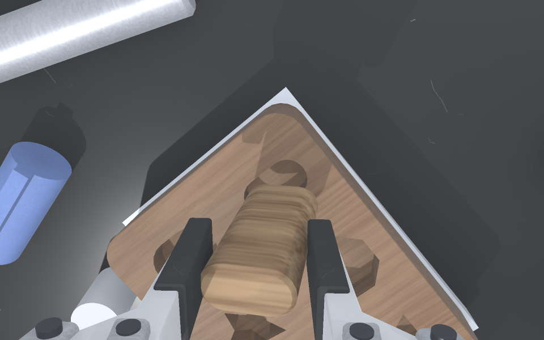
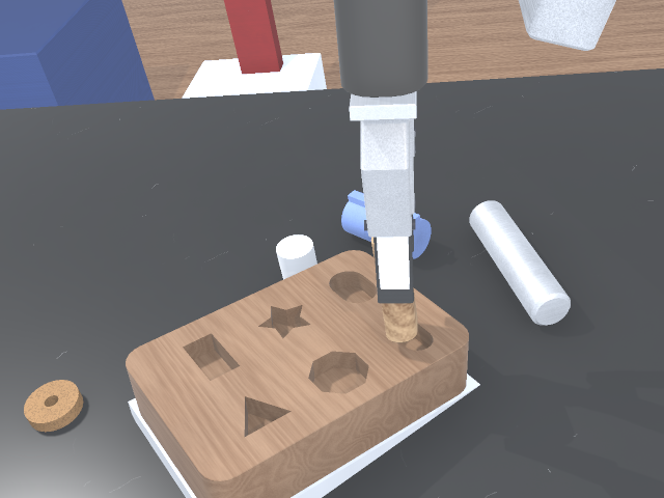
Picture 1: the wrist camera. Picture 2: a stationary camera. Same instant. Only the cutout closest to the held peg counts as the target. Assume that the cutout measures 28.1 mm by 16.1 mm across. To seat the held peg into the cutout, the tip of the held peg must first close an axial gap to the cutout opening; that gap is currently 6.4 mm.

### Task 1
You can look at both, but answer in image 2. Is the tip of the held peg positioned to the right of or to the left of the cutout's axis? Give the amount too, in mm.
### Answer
Left, 4 mm
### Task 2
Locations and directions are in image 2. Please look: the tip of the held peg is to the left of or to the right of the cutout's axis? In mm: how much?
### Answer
Left, 4 mm
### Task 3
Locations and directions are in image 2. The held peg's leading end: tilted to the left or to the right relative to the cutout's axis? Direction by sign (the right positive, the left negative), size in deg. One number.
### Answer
6
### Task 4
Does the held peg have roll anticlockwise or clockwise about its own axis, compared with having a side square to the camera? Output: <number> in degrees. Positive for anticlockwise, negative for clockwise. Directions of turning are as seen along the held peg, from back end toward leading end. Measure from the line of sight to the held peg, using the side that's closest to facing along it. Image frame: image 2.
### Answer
-6
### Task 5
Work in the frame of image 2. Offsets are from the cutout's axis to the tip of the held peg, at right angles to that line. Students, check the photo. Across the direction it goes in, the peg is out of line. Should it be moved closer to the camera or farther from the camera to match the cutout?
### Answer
Farther
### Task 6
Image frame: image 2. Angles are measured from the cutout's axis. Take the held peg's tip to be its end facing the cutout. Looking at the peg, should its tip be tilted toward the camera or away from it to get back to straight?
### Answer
away
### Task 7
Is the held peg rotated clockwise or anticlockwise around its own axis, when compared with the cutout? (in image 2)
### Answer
Clockwise
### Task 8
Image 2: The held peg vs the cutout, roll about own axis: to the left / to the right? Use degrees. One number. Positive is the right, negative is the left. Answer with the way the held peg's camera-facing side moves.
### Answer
-40
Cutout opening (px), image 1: (275, 188)
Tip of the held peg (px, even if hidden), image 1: (282, 202)
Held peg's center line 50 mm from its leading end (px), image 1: (251, 279)
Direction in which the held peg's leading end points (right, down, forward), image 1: [0.20, -0.36, 0.91]
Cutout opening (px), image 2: (409, 333)
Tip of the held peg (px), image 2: (402, 328)
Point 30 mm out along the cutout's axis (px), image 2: (409, 287)
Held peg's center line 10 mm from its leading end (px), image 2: (399, 311)
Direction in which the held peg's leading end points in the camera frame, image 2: [0.16, 0.87, 0.47]
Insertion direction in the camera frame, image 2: [0.06, 0.81, 0.58]
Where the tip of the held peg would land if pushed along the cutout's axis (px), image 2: (402, 337)
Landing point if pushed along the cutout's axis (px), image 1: (283, 197)
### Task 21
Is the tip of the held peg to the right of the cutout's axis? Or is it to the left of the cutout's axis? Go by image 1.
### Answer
Right
